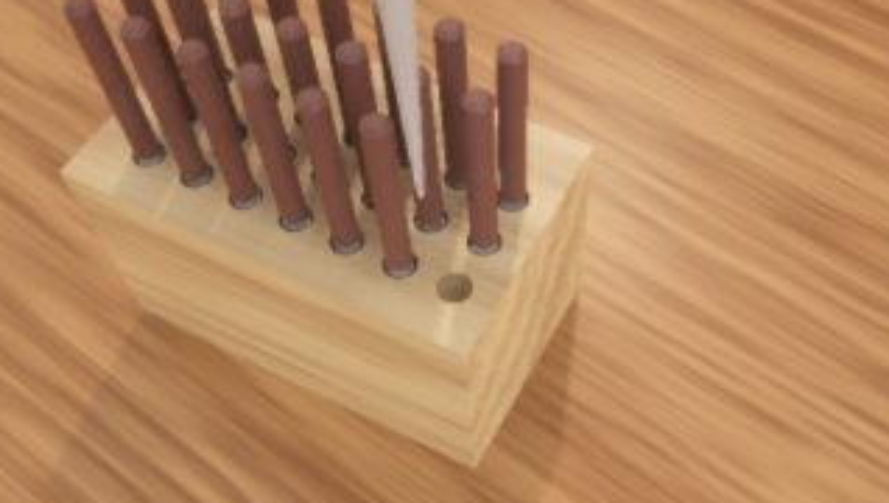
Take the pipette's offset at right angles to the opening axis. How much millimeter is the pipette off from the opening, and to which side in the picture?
3.8 mm to the left
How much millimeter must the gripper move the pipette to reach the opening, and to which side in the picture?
3.8 mm to the right
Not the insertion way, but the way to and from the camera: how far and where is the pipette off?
9.6 mm too close to the camera
